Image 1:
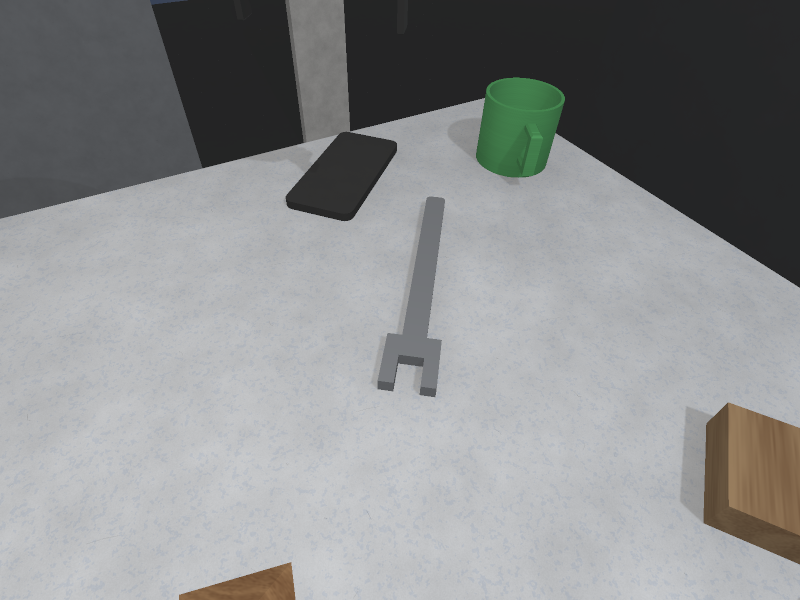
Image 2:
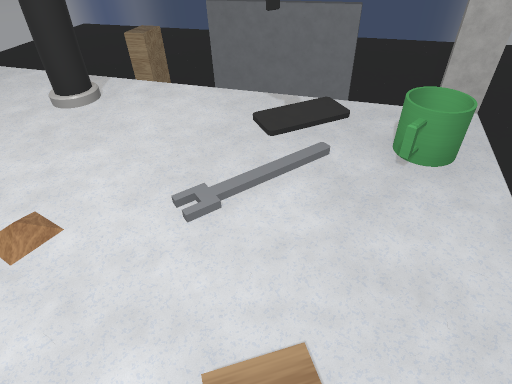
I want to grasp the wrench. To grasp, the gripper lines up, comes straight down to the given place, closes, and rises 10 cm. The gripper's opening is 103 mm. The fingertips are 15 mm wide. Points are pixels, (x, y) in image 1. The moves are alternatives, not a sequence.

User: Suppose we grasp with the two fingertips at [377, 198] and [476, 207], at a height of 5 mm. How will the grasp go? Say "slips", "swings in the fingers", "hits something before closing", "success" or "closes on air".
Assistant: swings in the fingers

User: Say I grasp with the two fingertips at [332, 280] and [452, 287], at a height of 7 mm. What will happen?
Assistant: It's held firmly, and lifts cleanly.

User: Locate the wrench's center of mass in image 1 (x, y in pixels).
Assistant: [422, 286]

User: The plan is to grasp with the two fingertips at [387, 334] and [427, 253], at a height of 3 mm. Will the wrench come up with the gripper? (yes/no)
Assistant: no

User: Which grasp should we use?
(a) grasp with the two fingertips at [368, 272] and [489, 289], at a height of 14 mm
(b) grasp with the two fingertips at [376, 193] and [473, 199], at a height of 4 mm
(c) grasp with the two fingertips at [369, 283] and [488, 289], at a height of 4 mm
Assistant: (c)

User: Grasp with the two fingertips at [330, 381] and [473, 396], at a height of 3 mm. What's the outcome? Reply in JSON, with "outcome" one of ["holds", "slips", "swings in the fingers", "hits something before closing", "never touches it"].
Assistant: {"outcome": "swings in the fingers"}

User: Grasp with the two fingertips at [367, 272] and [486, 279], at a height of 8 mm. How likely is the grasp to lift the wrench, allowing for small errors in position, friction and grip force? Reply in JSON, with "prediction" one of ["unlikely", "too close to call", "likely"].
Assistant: {"prediction": "too close to call"}
